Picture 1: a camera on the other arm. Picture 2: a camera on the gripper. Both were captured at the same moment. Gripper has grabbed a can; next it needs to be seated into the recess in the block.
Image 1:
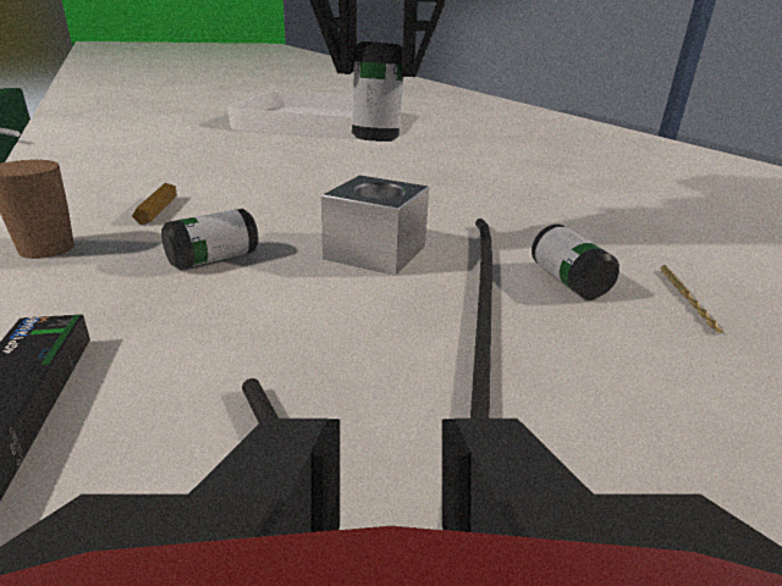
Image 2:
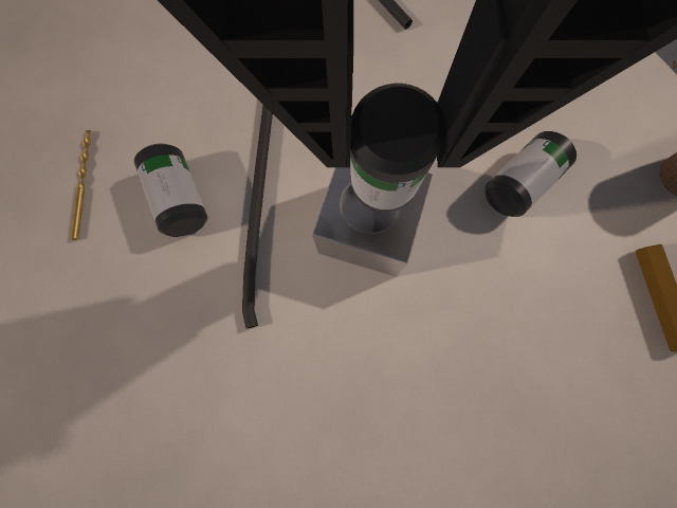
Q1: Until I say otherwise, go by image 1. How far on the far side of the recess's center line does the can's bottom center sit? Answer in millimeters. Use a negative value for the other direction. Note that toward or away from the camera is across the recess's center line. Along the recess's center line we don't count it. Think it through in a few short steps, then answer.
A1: Image 1: bottom at (375, 139), recess at (379, 190)
Image 2: bottom at (384, 181), recess at (370, 204)
Let g be the gap along the axis, d the offset away from image 1's camera, and s the offset to the right in image 1
s ≈ -2.6 mm
In image 1 it looks 21.5 mm out along the axis: 0.96 g + 0.3 d = 21.5
In image 2 it looks 7.4 mm out along the axis: 0.37 g - 0.89 d - 0.29 s = 7.4
Solving: g = 21.9 mm, d = 1.6 mm
So: +1.6
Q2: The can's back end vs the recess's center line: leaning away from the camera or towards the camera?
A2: away
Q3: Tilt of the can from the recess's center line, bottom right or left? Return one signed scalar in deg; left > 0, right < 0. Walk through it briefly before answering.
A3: Bottom at (375, 139)
30 mm back along its center line: (379, 63)
If it were straight, that would be at (376, 63)
The difference has a component of 2.7 px right
At about 2.47 px/mm, that's 2.7 / 2.47 = 1.1 mm
Its back end leans asin(1.1 / 30) = 2° that way, so its bottom points left
So: +2
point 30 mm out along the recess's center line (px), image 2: (377, 166)
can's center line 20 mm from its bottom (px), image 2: (390, 156)
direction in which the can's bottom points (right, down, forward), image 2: [0.03, 0.11, 0.99]
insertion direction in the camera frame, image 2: [0.01, 0.21, 0.98]
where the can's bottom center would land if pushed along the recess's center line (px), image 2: (378, 207)
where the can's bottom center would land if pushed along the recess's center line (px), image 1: (374, 188)
